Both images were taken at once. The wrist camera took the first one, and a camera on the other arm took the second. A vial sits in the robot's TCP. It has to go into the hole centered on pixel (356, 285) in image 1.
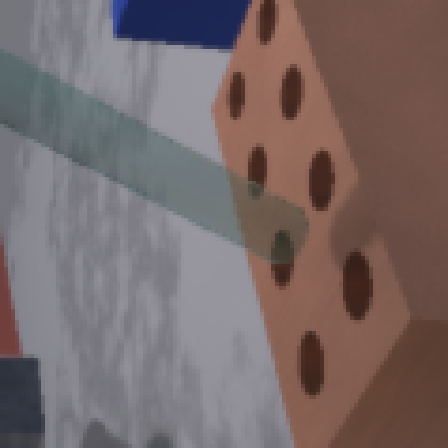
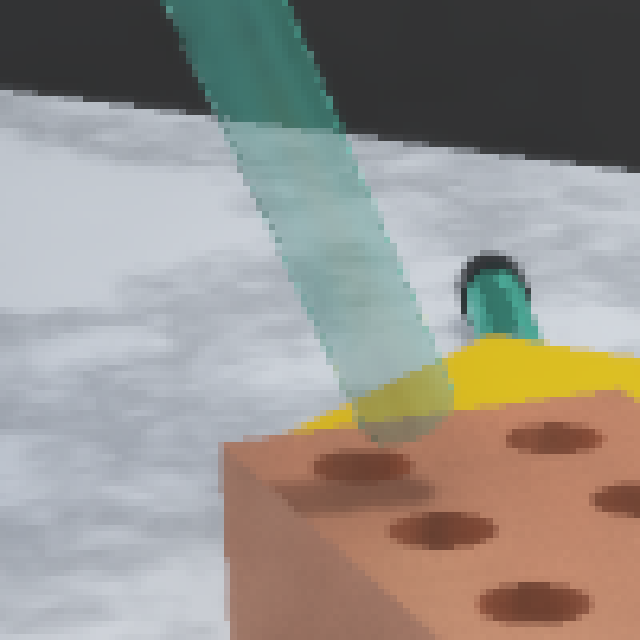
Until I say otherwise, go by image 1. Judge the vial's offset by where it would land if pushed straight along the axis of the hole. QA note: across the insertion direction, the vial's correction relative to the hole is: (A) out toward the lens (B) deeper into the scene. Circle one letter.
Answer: A

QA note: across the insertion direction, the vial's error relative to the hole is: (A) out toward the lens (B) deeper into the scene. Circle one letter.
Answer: B

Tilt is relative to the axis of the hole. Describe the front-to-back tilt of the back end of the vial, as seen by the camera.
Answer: Leaning toward the camera

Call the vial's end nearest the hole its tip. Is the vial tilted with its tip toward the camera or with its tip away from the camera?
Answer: It's tilted 15° with its tip away from the camera.

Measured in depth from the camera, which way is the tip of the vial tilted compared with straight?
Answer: Away from the camera

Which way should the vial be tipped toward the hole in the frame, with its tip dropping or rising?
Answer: rising

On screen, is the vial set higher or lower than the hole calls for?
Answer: higher

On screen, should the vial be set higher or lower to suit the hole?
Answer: lower

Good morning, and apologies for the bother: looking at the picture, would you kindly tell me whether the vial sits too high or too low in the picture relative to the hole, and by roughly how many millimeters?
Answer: Too high, by 8 mm
